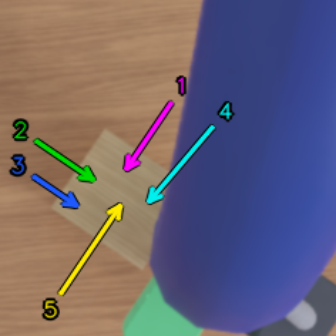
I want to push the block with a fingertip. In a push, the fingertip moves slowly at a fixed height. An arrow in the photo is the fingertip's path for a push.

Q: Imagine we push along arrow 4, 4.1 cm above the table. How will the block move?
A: It slides, and turns clockwise by about 15° (seen from above).
